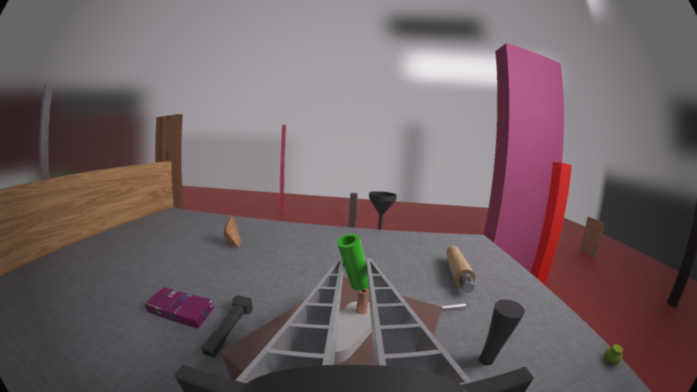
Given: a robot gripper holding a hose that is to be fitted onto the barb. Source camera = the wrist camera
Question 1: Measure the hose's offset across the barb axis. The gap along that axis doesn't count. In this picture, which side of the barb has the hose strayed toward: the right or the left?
It has strayed toward the left.
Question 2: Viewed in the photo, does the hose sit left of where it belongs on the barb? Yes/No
Yes
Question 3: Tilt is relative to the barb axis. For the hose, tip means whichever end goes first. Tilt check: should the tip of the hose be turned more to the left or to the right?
left
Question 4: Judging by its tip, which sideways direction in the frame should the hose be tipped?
Left
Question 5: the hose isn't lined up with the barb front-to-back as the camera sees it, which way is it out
forward, toward the camera
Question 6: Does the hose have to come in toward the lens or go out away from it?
out
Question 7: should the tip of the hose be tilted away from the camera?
no
